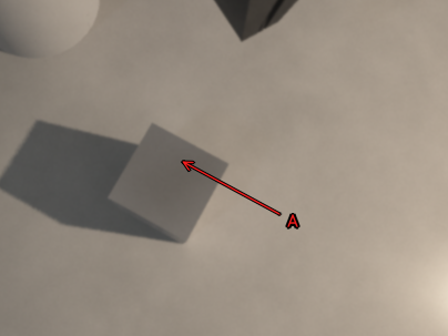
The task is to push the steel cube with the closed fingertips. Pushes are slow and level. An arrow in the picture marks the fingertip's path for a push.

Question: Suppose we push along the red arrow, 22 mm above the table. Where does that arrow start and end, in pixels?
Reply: From [279, 214] to [183, 162]

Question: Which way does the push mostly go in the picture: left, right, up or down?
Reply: left

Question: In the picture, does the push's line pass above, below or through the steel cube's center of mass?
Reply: Above it

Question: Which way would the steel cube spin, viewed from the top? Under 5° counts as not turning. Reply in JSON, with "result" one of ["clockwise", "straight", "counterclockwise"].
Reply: {"result": "counterclockwise"}
